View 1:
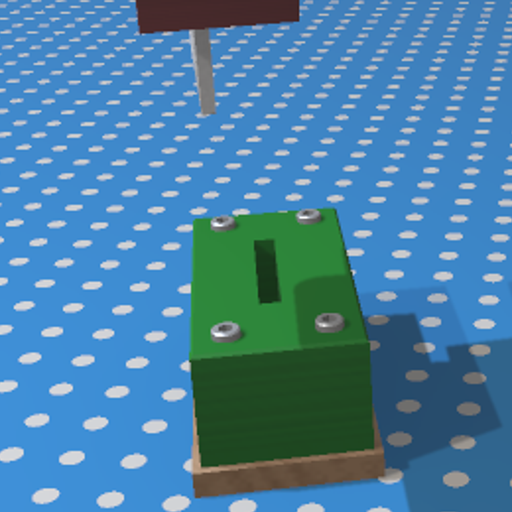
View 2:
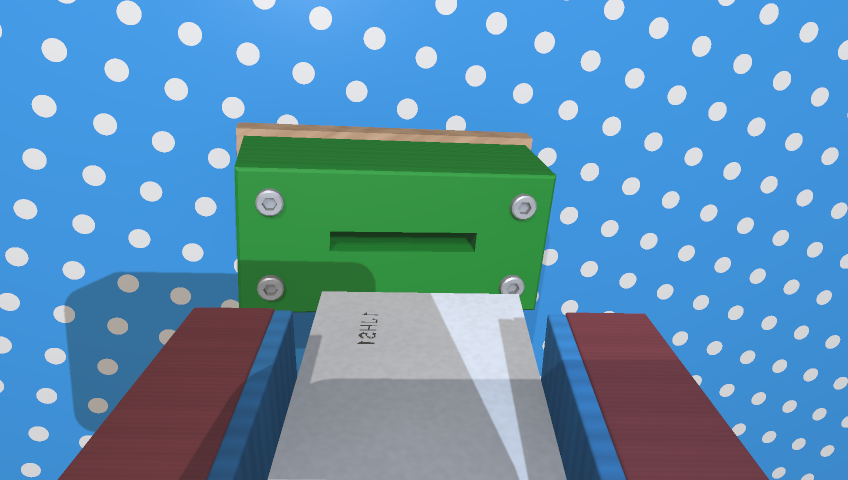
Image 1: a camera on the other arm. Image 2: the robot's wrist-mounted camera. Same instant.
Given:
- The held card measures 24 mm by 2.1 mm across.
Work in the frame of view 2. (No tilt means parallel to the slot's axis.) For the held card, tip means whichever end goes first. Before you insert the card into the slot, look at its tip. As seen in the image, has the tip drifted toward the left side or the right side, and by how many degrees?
The right side, 9 degrees

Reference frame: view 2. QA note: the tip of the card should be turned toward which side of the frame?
Left

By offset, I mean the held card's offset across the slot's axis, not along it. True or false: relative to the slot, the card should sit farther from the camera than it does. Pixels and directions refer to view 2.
True

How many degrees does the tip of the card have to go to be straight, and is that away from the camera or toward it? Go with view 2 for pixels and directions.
3°, toward the camera

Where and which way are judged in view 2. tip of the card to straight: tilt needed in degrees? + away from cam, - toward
-3°

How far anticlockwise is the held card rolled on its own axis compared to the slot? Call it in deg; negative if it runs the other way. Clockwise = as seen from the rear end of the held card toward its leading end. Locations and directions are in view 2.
4

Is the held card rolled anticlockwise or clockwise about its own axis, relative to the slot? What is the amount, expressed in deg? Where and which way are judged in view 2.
4 degrees anticlockwise
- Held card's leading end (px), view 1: (203, 80)
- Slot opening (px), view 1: (267, 269)
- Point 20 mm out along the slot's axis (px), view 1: (258, 158)
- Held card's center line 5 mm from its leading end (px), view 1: (200, 51)
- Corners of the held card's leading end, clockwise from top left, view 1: (191, 50), (204, 49), (216, 114), (201, 115)
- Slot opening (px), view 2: (404, 241)
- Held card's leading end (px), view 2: (420, 299)
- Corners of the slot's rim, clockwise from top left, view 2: (330, 231), (477, 233), (474, 251), (329, 251)
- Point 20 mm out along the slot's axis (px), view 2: (421, 297)
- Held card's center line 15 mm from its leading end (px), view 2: (419, 370)
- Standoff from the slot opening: 34 mm
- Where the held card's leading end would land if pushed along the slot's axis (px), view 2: (389, 200)
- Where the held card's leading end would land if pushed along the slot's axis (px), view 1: (221, 281)
